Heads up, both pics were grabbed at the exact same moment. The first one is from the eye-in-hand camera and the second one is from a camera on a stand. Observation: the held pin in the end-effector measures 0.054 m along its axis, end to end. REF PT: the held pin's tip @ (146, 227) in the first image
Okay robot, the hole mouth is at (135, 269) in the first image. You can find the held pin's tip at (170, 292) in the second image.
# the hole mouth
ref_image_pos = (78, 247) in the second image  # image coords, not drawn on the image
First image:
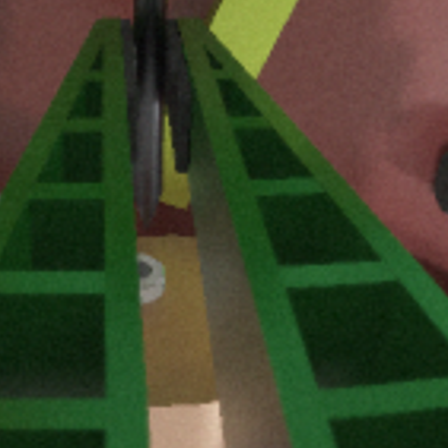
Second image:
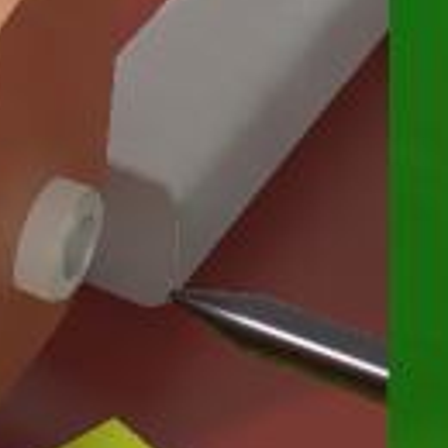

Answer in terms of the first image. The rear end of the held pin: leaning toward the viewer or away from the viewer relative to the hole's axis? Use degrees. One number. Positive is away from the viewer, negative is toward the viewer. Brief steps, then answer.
Tip at (146, 227)
30 mm back along its center line: (149, 66)
If it were straight, that would be at (149, 66)
The difference has a component of 0.0 px toward the viewer
At about 2.74 px/mm, that's 0.0 / 2.74 = 0.0 mm
Its rear end leans asin(0.0 / 30) = 0° that way
=> 0
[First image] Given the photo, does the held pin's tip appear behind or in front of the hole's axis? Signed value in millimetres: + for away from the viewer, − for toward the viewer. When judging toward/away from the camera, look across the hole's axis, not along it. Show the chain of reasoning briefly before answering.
The first image: tip at (146, 227), hole at (135, 269)
The second image: tip at (170, 292), hole at (78, 247)
Let g be the gap along the axis, d the offset away from the first image's camera, and s the offset to the right in the first image
s ≈ 1.9 mm
In the first image it looks 7.2 mm out along the axis: 0.79 g + 0.62 d = 7.2
In the second image it looks 0.8 mm across the axis (down is positive): 0.76 d + 0.65 s = 0.8
Solving: g = 9.6 mm, d = -0.6 mm
=> -0.6
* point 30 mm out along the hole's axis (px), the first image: (137, 120)
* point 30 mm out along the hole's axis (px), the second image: (403, 368)
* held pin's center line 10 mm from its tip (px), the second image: (279, 333)
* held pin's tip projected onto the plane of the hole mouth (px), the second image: (69, 254)
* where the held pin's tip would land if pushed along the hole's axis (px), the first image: (145, 271)
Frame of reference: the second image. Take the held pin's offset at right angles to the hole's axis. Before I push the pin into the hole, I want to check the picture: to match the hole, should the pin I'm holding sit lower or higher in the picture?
higher
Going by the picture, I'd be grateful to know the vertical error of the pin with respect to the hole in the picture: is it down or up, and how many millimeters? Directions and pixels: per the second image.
Down, 0.8 mm
